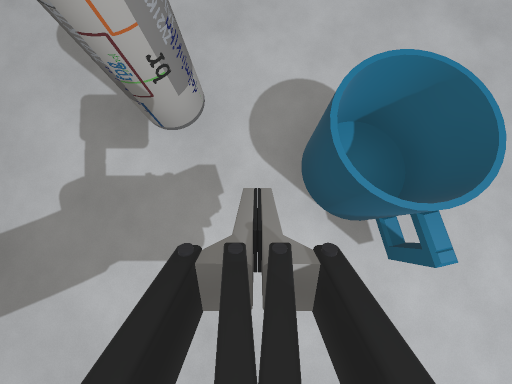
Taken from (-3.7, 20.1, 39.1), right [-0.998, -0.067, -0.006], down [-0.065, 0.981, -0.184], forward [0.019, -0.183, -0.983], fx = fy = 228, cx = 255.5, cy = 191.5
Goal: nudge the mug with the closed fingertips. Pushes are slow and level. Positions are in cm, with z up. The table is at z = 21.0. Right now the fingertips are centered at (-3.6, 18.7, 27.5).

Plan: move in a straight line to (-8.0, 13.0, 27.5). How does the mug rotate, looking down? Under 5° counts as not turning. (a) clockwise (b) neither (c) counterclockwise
a

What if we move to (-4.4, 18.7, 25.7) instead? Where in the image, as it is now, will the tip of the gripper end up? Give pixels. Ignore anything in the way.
(272, 211)

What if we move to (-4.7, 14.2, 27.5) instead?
(282, 127)
